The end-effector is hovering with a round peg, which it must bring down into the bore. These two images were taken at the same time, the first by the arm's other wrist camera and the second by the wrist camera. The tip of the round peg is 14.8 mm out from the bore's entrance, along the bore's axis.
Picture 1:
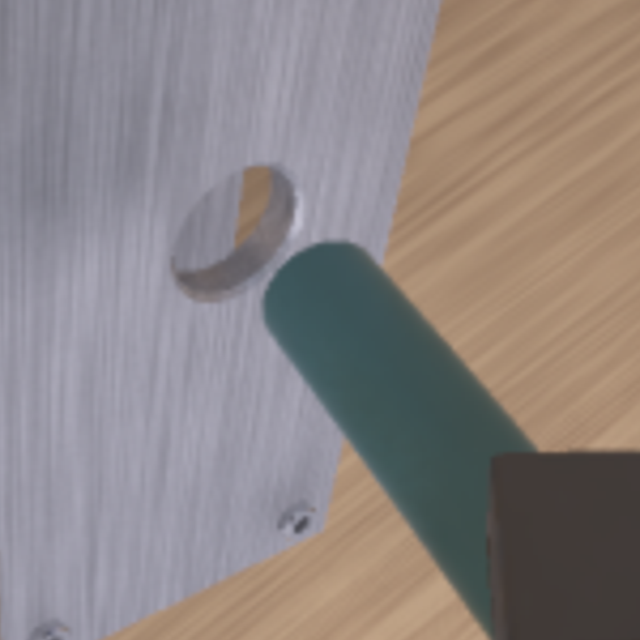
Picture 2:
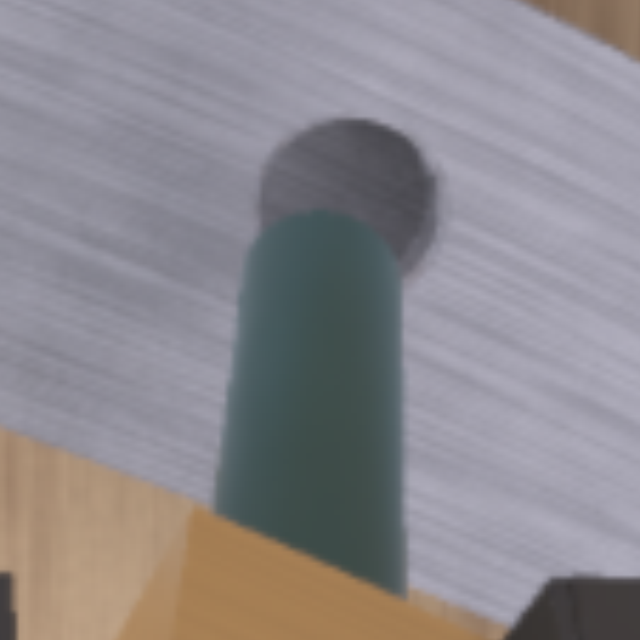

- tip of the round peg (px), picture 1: [321, 295]
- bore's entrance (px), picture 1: [240, 234]
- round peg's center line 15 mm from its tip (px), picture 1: [404, 399]
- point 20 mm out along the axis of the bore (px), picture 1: [380, 358]
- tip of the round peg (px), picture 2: [321, 282]
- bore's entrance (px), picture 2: [351, 210]
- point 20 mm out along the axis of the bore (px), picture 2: [412, 289]
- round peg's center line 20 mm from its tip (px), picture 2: [313, 442]
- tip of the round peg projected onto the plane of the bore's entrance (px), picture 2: [284, 225]
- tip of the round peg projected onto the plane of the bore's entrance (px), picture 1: [217, 206]
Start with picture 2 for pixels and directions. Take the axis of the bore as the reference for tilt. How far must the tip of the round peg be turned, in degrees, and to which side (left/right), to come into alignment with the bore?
10 degrees, left
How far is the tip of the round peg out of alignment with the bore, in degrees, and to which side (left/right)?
10 degrees, right
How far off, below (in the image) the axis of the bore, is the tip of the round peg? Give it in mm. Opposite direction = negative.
1.5
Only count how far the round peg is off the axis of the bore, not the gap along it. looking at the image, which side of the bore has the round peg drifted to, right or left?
left
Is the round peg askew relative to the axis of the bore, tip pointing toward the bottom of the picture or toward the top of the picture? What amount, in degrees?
up, 12 deg
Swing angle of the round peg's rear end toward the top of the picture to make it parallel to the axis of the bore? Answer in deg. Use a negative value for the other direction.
12
